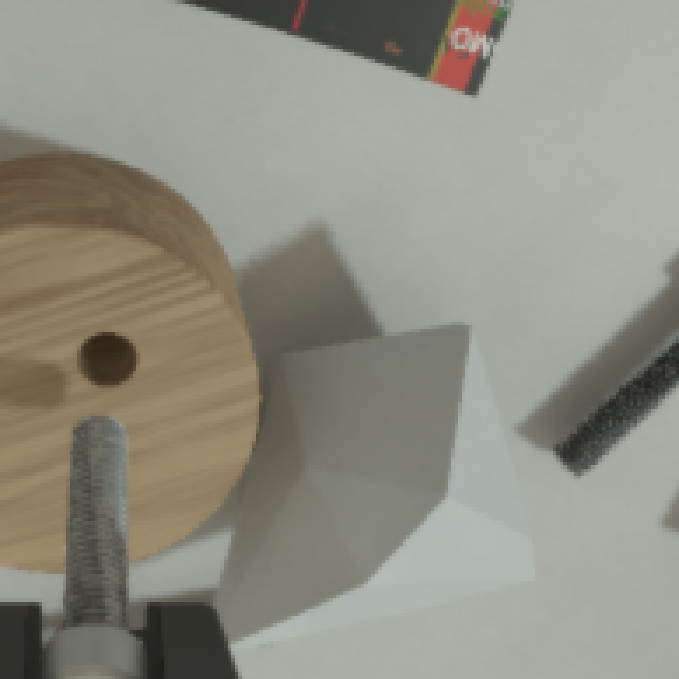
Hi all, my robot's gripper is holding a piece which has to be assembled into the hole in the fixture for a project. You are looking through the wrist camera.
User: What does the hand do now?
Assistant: Swing the piece's back end 10 deg closer to the camera, pivoting on its tip. Shift the piece 1 mm right and 6 mm closer to the camera. Then slide it straight in.
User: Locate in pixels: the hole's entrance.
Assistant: (107, 360)
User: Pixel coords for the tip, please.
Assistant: (99, 434)
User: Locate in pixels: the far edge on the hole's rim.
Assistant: (107, 387)
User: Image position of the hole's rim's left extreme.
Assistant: (76, 360)
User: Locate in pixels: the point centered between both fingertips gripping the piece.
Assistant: (93, 612)
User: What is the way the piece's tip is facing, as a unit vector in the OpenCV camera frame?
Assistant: [0.02, -0.68, 0.73]
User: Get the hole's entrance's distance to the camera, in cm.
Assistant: 18.5 cm
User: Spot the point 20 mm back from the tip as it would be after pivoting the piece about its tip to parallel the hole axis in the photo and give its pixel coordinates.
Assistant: (101, 516)
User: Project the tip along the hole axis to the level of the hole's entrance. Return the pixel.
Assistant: (99, 399)
